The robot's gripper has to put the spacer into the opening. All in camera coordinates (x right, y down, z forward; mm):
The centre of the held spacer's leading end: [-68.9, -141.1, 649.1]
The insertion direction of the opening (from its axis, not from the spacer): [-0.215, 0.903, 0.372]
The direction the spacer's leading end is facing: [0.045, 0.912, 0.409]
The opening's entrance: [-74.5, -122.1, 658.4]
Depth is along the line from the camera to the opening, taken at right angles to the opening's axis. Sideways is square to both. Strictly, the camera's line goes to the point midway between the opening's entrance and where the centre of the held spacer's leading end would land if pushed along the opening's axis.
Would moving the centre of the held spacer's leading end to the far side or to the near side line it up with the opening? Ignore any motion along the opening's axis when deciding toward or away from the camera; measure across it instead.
far side
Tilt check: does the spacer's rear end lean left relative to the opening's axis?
yes
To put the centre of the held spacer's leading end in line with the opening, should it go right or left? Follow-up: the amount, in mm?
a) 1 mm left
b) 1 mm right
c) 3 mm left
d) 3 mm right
a
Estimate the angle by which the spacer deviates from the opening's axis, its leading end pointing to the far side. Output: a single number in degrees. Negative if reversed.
+1
